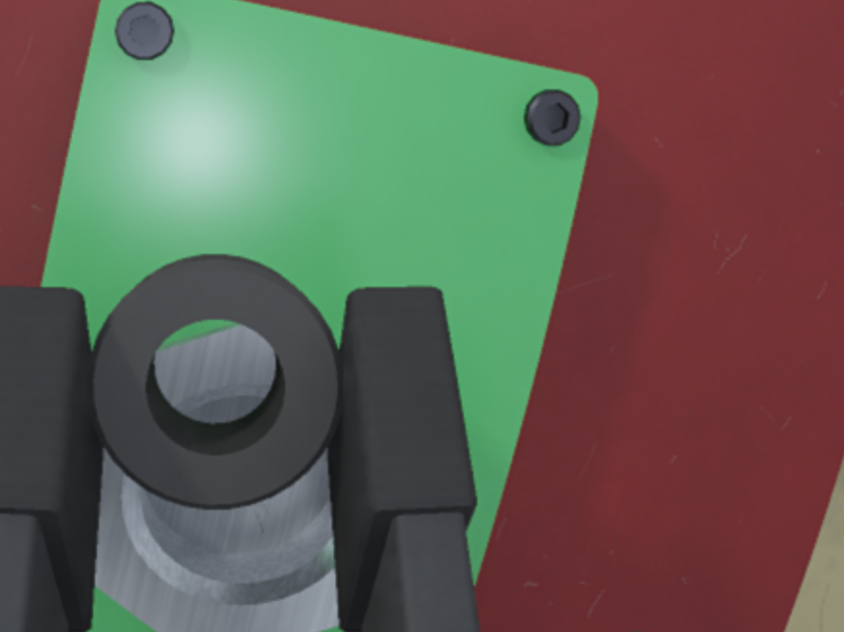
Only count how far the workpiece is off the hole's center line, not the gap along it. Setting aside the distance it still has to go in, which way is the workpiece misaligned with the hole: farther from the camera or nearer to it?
Nearer
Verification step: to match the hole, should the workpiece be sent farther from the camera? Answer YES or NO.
YES
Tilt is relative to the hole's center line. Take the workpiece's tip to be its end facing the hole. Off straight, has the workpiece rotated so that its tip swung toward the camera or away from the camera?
Away from the camera
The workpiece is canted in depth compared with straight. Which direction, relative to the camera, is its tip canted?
Away from the camera
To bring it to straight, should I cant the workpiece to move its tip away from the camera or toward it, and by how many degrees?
Tip toward the camera, 8°
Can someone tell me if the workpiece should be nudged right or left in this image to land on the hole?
It should be nudged right.
